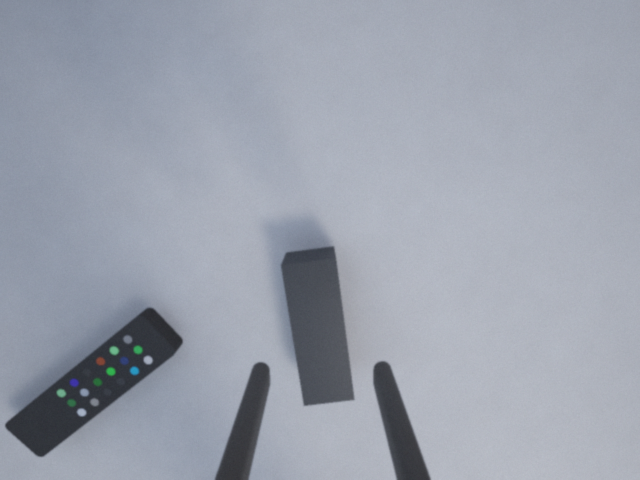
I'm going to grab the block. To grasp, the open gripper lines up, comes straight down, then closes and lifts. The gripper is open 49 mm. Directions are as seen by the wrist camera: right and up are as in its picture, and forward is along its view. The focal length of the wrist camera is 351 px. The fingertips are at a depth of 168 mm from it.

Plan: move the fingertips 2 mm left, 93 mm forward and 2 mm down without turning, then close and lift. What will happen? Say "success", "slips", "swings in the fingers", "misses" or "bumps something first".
misses

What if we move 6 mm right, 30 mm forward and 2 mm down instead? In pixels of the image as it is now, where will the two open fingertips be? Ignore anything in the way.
[288, 358] and [375, 357]

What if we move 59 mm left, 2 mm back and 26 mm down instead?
[146, 432] and [249, 432]

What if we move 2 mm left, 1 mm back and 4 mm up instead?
[266, 366] and [369, 366]

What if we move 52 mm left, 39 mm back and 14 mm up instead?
[116, 376] and [248, 375]

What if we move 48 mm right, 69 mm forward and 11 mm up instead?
[355, 319] and [427, 318]

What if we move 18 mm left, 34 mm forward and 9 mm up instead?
[247, 336] and [332, 336]

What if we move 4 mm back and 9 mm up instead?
[269, 360] and [374, 359]

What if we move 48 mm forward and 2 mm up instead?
[281, 342] and [361, 341]
